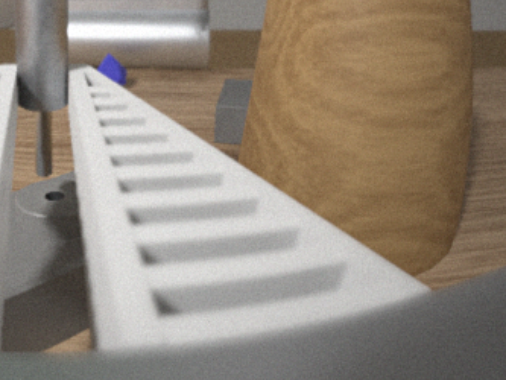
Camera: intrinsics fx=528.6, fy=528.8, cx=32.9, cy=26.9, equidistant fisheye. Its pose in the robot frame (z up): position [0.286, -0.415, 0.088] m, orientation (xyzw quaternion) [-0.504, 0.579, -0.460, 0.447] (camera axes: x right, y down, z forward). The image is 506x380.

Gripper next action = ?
Swing the gripped plug's upper end 4° away from the camera, pivoting on its bottom. Move the gripped plug 2.2 mm right and 1.0 mm away from the camera. Then push it straight in.

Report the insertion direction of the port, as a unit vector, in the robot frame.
[0.00, 0.00, -1.00]

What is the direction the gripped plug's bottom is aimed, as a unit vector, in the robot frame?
[0.08, 0.03, -1.00]

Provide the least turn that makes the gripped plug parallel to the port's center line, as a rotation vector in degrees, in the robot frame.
[-2, 5, 0]

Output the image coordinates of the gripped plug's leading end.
(43, 174)

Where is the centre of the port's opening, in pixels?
(54, 196)

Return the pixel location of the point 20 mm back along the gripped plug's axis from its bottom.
(42, 93)

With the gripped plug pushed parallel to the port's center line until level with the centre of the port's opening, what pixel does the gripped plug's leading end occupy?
(45, 198)

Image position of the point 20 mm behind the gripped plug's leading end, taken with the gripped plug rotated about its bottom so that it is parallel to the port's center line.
(39, 90)

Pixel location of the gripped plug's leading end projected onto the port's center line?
(53, 171)

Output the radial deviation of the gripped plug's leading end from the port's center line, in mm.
2.4
